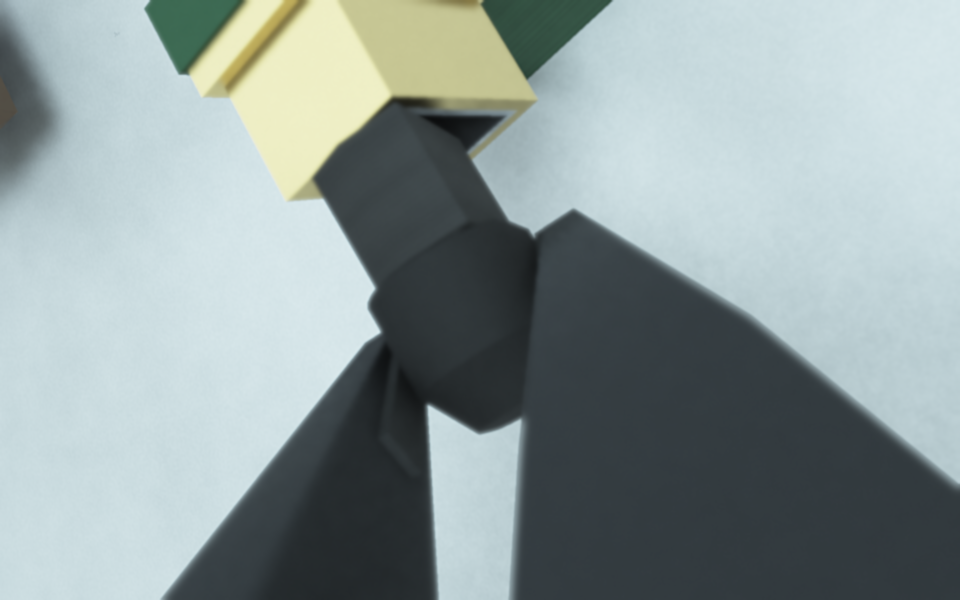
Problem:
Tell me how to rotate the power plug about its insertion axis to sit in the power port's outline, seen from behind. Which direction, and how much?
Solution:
Counterclockwise, 22 degrees
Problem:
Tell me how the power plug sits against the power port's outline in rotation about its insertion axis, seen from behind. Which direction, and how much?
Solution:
Clockwise, 22 degrees
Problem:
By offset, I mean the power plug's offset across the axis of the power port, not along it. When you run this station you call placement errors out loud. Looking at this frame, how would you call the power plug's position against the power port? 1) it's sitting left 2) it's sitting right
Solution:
1
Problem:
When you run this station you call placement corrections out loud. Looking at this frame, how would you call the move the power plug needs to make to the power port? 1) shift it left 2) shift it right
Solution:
2
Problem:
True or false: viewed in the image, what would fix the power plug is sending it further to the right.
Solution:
True
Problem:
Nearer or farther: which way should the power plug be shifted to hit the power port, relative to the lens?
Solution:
Farther
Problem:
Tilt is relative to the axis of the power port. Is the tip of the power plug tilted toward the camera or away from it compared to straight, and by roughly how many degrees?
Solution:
Toward the camera, 2°
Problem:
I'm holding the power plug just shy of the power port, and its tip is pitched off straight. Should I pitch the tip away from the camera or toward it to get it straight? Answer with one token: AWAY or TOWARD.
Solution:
AWAY
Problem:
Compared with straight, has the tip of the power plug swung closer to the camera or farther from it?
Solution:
closer
